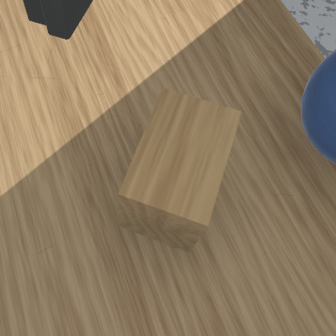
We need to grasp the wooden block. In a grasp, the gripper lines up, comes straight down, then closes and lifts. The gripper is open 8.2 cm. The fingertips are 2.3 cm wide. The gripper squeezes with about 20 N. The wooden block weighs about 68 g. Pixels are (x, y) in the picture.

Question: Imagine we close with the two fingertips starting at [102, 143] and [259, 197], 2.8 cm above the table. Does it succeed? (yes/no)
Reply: yes
